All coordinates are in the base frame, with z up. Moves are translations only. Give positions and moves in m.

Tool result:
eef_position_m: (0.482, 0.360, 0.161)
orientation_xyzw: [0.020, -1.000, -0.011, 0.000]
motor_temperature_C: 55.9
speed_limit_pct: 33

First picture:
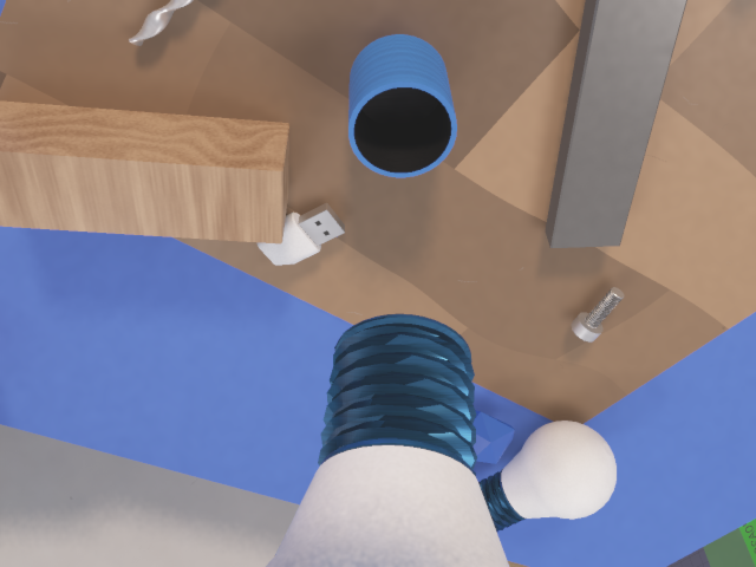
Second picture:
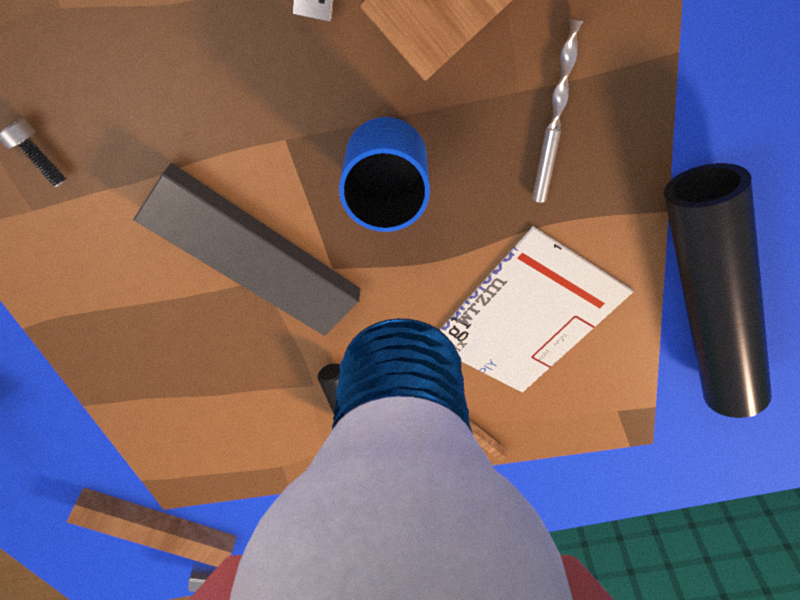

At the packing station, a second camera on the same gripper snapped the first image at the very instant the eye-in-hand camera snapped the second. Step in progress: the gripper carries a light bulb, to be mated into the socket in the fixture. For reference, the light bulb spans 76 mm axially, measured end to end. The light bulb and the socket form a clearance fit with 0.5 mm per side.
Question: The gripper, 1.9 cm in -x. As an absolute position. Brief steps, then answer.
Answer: Now at (0.482, 0.360, 0.161)
Move by (-0.019, 0.000, 0.000)
x: 0.482 - 0.019 = 0.463
y: 0.360 + 0.000 = 0.360
z: 0.161 + 0.000 = 0.161
Answer: (0.463, 0.360, 0.161)
